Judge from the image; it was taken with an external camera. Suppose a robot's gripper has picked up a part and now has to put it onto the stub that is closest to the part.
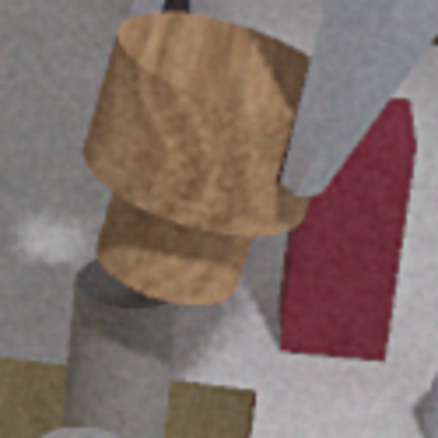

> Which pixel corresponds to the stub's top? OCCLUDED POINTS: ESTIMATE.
(128, 274)
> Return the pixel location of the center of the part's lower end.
(166, 268)
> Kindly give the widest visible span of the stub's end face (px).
87
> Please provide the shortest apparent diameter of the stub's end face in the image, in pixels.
41
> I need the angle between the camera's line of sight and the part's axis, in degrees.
65
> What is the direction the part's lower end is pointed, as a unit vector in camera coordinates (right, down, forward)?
[-0.28, 0.90, 0.34]
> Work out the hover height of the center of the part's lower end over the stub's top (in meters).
0.0084
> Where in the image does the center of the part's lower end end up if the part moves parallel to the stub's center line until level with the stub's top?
(162, 303)
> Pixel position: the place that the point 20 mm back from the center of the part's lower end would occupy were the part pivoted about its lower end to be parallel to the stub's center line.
(175, 181)
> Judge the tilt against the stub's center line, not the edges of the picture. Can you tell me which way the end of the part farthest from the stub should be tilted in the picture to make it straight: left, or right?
Left
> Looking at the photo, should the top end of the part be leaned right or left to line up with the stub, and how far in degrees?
Left, 10°
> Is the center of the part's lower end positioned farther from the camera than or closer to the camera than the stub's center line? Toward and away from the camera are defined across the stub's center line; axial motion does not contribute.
closer
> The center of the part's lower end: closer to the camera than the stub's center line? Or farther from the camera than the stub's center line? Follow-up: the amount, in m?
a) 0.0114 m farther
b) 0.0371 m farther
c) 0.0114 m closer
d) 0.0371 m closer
c
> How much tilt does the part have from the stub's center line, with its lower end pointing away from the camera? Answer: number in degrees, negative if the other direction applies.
-2
